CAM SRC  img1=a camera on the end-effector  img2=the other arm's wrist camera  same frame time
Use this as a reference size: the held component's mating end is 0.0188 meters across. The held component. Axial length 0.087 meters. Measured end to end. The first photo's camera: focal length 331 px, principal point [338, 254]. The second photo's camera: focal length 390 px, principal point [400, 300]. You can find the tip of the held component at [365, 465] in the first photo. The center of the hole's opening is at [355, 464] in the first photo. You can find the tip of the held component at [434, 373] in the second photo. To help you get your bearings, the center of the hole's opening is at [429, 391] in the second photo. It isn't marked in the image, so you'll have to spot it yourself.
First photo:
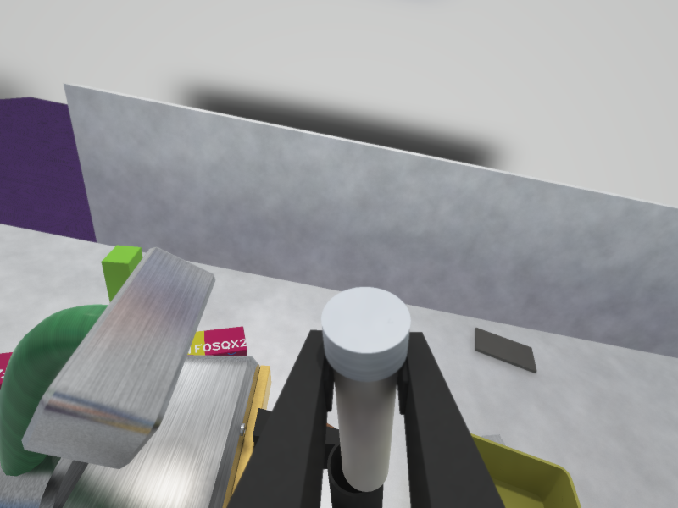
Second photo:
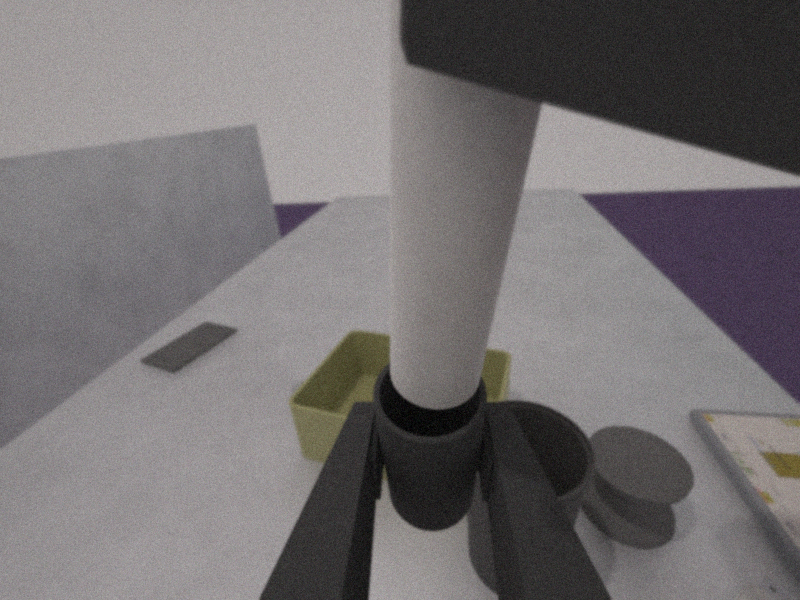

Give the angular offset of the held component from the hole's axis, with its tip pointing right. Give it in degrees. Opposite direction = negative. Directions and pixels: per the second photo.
-4
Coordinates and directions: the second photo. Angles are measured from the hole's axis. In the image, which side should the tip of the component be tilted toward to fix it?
Right
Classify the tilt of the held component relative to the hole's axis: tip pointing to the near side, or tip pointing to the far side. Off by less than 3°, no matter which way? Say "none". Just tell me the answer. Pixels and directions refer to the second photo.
none
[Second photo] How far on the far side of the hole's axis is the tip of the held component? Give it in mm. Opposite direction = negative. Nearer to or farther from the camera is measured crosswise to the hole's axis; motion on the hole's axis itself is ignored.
3.9
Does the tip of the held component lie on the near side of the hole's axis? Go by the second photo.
no
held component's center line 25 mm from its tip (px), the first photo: [365, 435]
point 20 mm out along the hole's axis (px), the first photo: [354, 436]
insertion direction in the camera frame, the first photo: [0.05, 0.85, 0.52]
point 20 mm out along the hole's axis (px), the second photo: [428, 320]
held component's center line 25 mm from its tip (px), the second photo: [444, 280]
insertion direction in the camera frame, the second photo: [0.06, 0.77, 0.64]
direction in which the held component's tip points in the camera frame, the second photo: [-0.01, 0.76, 0.65]
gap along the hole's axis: 0.7 mm
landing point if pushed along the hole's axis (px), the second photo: [434, 376]
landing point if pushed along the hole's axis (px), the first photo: [365, 466]
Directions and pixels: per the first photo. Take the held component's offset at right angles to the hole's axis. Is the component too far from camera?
No
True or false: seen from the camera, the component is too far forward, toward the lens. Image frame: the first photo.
True
